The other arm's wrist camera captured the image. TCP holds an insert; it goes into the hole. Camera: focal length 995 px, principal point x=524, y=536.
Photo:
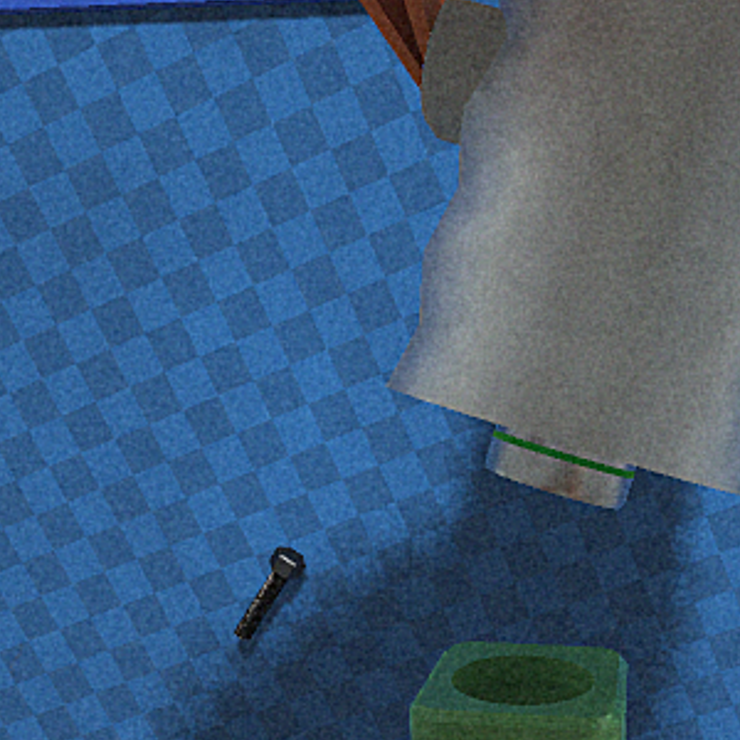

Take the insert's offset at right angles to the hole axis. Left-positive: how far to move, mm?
4 mm
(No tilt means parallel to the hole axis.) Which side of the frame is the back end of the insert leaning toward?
Right
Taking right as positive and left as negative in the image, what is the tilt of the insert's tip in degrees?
-16°
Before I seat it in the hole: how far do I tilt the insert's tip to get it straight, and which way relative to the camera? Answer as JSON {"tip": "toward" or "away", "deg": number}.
{"tip": "away", "deg": 5}
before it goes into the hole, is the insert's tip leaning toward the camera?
yes
